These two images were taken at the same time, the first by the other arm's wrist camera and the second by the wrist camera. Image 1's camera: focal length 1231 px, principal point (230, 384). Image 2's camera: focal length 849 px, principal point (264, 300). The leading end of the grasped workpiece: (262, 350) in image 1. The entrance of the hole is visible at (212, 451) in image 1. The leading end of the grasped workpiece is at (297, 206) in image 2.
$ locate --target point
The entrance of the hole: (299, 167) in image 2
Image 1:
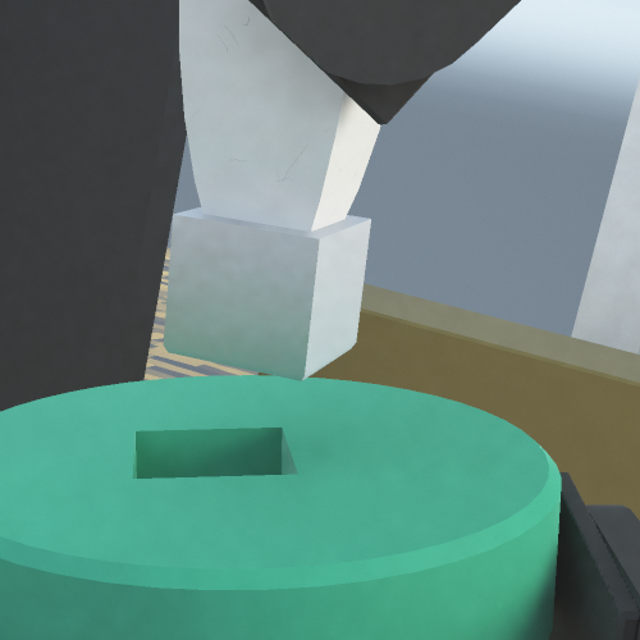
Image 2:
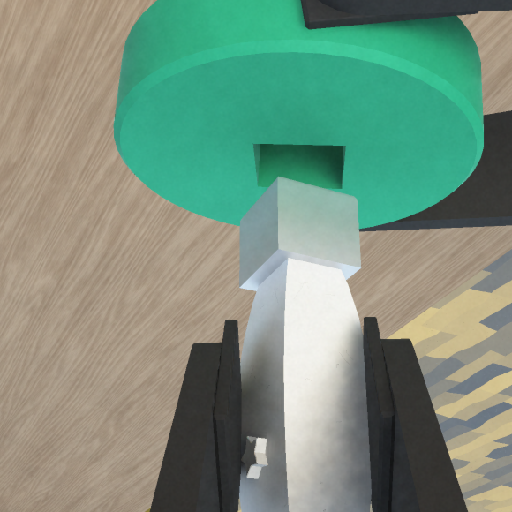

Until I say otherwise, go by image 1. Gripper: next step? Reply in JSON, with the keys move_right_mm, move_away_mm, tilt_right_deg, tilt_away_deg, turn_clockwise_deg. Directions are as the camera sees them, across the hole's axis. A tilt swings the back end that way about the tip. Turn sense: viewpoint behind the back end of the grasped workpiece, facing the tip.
{"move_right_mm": -5.4, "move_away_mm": -0.3, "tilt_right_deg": -6, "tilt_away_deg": 3, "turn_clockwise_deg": -28}
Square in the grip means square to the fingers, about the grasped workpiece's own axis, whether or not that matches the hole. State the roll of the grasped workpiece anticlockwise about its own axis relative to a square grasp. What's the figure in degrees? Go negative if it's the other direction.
-28
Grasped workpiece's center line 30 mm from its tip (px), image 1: (291, 56)
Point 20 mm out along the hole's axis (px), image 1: (209, 265)
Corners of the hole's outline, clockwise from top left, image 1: (135, 431), (281, 427), (298, 474), (132, 478)
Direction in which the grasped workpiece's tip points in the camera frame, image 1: [-0.09, 0.95, 0.30]
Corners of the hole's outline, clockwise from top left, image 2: (253, 143), (345, 145), (341, 188), (257, 186)
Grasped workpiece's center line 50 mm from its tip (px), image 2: (303, 487)
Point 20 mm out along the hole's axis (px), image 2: (295, 265)
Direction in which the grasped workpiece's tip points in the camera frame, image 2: [0.00, -0.90, 0.43]
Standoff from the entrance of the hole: 10.9 mm
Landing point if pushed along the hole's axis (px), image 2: (299, 152)
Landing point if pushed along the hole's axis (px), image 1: (262, 450)
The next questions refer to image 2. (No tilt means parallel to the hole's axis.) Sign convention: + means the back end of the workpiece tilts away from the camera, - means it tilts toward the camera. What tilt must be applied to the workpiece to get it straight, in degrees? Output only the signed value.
+5
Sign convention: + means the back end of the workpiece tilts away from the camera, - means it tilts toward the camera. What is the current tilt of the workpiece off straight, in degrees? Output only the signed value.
-5
